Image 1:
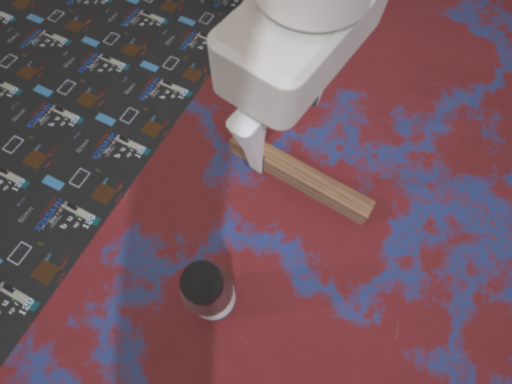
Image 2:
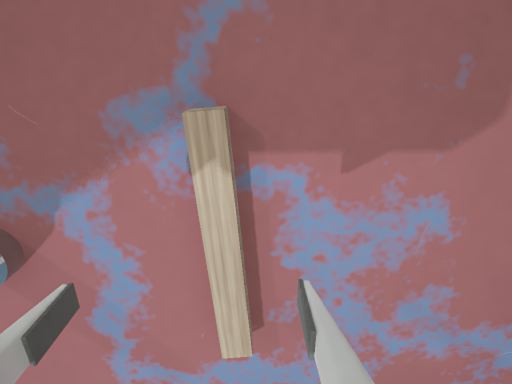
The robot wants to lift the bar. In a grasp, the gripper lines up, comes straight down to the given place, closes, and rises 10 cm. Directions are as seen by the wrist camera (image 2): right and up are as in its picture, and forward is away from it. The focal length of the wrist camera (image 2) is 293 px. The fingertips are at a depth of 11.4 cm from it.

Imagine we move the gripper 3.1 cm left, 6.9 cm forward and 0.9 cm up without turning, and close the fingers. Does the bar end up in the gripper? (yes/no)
no

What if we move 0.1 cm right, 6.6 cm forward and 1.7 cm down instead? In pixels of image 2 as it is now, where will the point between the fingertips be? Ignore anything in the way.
[214, 283]

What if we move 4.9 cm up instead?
[188, 166]

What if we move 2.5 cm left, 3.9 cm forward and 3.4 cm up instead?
[156, 201]

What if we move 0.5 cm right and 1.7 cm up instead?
[202, 249]
